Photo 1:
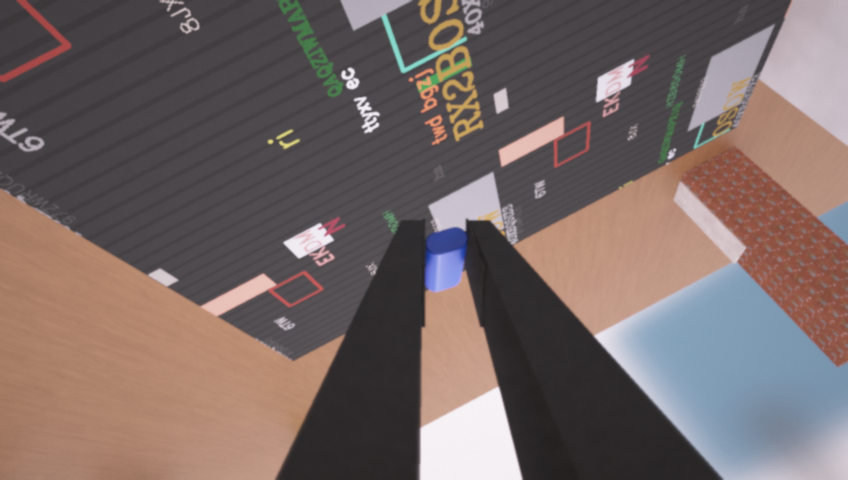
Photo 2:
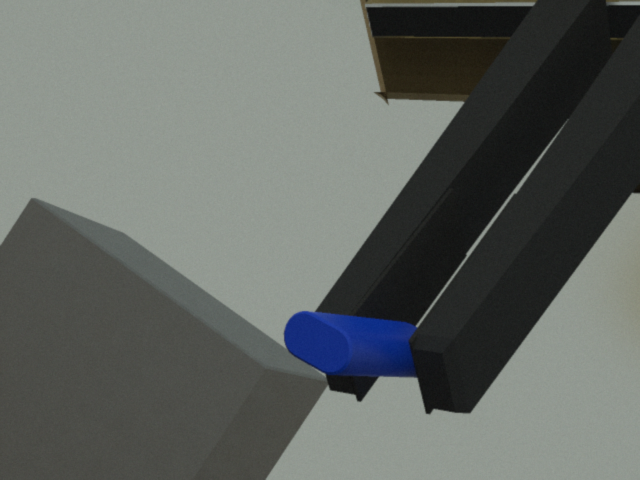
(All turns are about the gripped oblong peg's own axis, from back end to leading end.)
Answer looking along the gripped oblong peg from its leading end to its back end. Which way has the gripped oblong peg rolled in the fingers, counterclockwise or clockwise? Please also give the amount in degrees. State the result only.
18 deg clockwise
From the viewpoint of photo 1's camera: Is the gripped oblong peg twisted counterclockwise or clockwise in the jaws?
Counterclockwise
